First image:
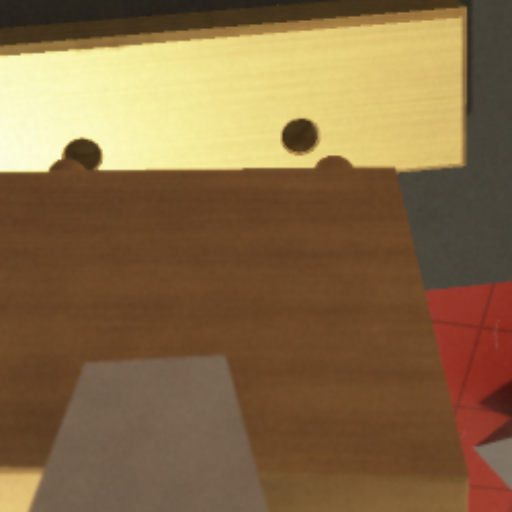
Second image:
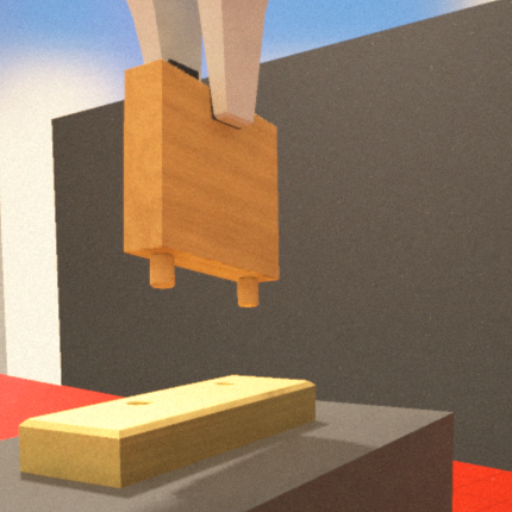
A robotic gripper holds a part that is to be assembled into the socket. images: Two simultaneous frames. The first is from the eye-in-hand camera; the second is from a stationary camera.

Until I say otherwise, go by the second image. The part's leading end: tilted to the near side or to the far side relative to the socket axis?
near side
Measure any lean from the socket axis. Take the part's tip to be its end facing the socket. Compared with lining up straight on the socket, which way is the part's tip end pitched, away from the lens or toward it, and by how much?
Toward the lens, 11°
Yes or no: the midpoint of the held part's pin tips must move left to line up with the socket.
yes
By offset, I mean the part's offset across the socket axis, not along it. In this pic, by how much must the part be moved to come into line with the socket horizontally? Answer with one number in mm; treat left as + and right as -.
+8 mm
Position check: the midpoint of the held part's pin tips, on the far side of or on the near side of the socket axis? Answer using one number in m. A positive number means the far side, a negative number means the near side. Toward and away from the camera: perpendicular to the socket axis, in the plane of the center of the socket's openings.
-0.005
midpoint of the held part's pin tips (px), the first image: [199, 173]
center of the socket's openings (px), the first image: [192, 146]
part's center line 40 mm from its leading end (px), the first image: [175, 344]
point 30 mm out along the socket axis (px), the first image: [205, 218]
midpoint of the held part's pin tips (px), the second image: [208, 296]
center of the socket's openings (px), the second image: [186, 392]
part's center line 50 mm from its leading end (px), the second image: [207, 145]
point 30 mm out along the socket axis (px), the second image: [184, 300]
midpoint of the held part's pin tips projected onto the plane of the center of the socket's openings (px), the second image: [210, 394]
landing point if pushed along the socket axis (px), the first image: [186, 104]
